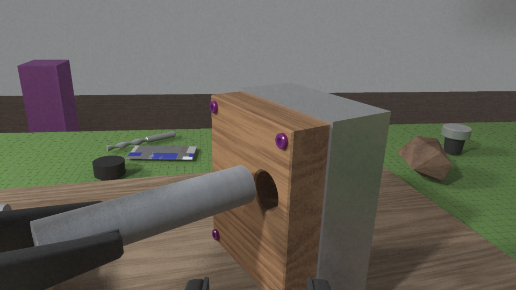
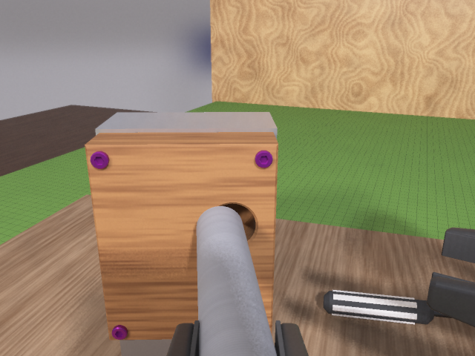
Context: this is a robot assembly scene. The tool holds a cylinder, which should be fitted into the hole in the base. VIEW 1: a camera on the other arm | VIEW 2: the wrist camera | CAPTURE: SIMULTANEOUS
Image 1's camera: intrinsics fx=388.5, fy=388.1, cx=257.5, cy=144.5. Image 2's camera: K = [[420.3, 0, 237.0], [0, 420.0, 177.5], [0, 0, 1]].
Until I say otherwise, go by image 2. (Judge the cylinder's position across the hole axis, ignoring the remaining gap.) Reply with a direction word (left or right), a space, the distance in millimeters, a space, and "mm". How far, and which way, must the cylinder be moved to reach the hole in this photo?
right 4.9 mm
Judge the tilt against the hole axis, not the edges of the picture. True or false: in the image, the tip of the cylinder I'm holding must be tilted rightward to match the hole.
True
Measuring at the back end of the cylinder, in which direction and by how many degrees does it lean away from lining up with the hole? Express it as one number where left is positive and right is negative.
-4.7°
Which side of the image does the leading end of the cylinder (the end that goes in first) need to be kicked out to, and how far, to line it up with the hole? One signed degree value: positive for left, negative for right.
-4.7°
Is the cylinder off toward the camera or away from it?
toward
